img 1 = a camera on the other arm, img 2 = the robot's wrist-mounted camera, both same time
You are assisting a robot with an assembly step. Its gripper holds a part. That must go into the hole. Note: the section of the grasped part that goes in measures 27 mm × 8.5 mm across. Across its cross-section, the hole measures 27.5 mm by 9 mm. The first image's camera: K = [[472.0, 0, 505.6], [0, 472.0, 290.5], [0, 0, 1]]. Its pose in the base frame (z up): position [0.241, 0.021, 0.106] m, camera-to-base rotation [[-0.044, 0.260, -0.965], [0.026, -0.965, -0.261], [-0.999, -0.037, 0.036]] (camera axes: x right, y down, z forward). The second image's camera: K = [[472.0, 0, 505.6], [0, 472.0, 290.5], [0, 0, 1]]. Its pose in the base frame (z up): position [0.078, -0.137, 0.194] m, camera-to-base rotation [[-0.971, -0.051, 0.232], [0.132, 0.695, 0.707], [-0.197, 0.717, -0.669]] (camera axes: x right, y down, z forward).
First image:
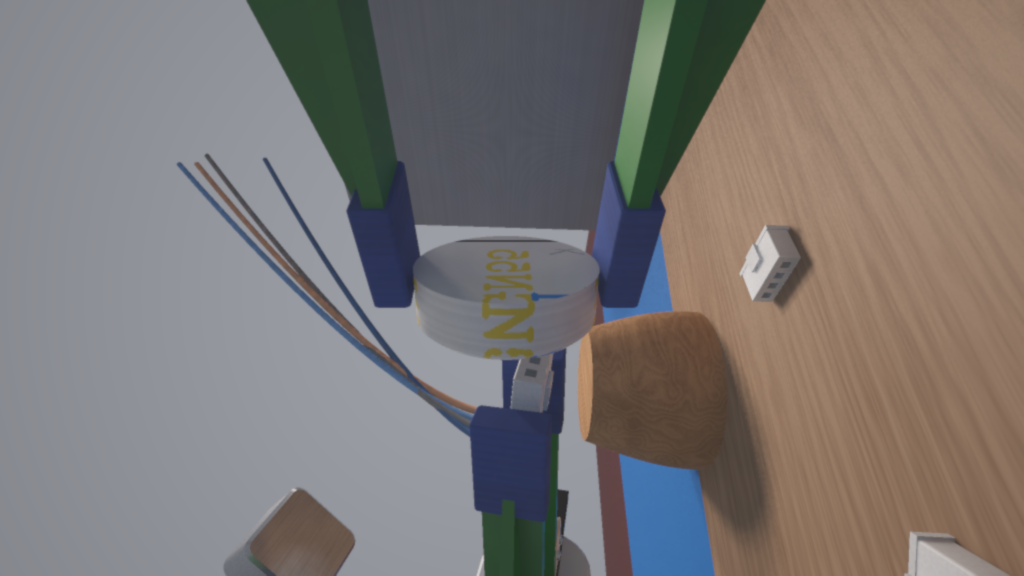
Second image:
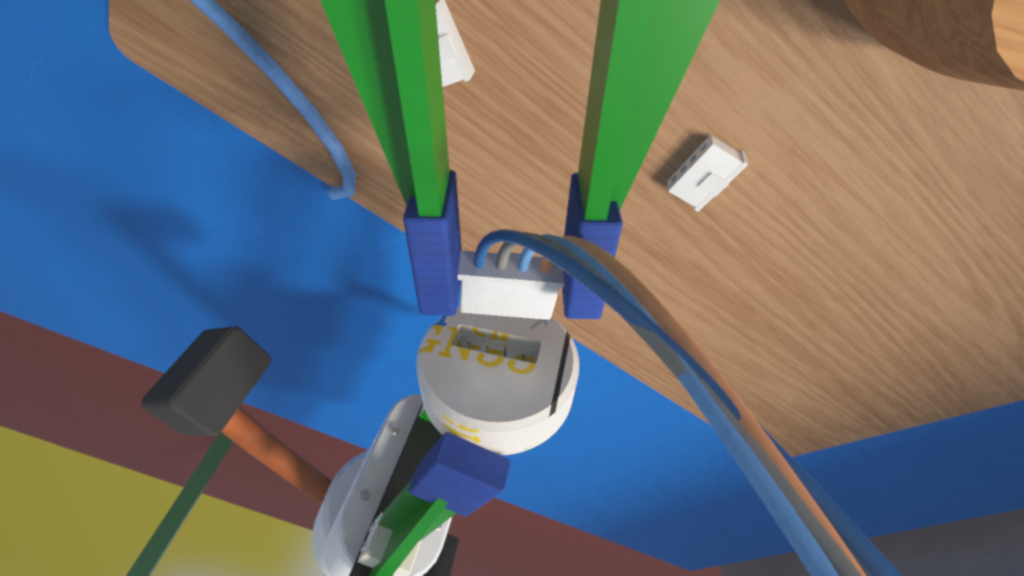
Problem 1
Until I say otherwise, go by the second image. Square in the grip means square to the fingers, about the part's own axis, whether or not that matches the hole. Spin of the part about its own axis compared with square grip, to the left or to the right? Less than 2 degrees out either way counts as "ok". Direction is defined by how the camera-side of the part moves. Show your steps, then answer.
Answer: Across its leading end, its midline runs from (460, 301) to (550, 308)
Square in the fingers, that would run from (460, 301) to (550, 308)
So it's rolled about 0°
Final answer: ok
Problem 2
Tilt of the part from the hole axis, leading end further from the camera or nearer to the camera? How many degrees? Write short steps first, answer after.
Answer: If it were straight, the part would be seen about 42° from end-on
It's seen about 37° from end-on
Its rear end leans 42 - 37 = 5° nearer to the camera, so its leading end points further from the camera
Final answer: 5 degrees further
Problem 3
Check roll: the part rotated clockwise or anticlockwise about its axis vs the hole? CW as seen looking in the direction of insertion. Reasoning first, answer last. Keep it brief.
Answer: Across its leading end, its midline runs from (460, 301) to (550, 308)
Matched to the hole, that would run from (462, 293) to (549, 316)
So it's rolled about 13° anticlockwise
Final answer: anticlockwise
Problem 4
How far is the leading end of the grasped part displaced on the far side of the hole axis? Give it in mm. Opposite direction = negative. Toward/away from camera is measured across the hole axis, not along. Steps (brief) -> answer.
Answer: The second image: leading end at (505, 304), hole at (496, 343)
The first image: leading end at (536, 354), hole at (519, 318)
Let g be the gap along the axis, d the offset away from the second image's camera, and s the offset to the right in the second image
s ≈ 2.5 mm
In the second image it looks 11.5 mm out along the axis: 0.61 g + 0.79 d - 0.01 s = 11.5
In the first image it looks 10.5 mm out along the axis: 0.89 g + 0.09 d - 0.45 s = 10.5
Solving: g = 12.6 mm, d = 4.9 mm
Final answer: 4.9
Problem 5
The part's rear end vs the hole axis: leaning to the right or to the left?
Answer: right
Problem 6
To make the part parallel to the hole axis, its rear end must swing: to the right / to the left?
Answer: left
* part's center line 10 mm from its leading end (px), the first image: (533, 380)
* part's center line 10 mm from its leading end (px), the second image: (509, 284)
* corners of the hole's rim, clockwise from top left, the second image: (458, 323), (542, 341), (536, 364), (450, 345)
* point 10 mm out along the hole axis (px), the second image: (496, 322)
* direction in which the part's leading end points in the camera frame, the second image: [-0.09, 0.62, 0.78]
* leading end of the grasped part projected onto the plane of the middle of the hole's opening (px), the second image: (504, 331)
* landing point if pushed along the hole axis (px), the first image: (537, 316)
